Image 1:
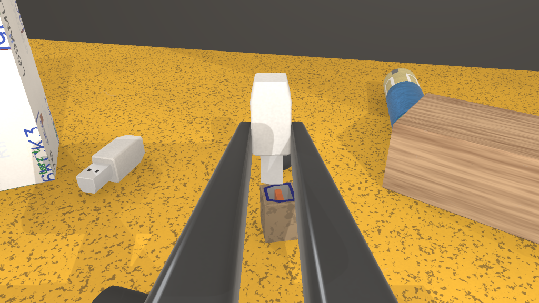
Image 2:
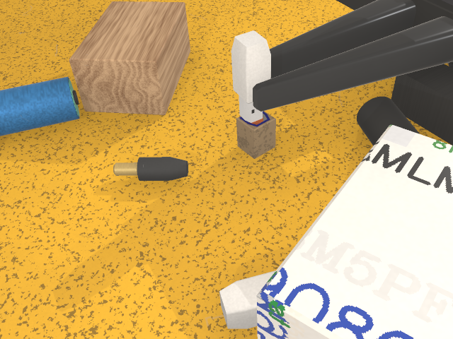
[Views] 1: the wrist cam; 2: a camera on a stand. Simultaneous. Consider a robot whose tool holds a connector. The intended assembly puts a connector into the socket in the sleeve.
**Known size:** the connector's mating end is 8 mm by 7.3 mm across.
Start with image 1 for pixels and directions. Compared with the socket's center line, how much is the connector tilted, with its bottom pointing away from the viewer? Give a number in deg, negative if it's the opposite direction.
0
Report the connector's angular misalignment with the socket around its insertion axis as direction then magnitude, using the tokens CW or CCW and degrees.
CW 9
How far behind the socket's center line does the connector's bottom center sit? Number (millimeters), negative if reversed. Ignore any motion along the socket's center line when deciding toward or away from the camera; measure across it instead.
3
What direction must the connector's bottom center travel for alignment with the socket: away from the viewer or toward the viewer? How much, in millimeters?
3 mm toward
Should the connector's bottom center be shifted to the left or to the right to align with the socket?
right
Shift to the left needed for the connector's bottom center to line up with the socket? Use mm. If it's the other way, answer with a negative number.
-3
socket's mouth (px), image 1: (279, 192)
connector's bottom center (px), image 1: (271, 178)
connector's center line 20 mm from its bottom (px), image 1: (271, 125)
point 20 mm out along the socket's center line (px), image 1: (280, 141)
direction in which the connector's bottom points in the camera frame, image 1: [0.01, 0.88, 0.47]
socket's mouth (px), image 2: (256, 117)
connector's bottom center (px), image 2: (252, 116)
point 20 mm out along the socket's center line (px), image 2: (255, 78)
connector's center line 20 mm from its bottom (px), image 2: (251, 75)
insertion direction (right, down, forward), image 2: [0.05, 0.73, 0.68]
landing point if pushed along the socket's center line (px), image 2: (252, 123)
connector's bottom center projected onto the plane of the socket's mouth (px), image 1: (271, 187)
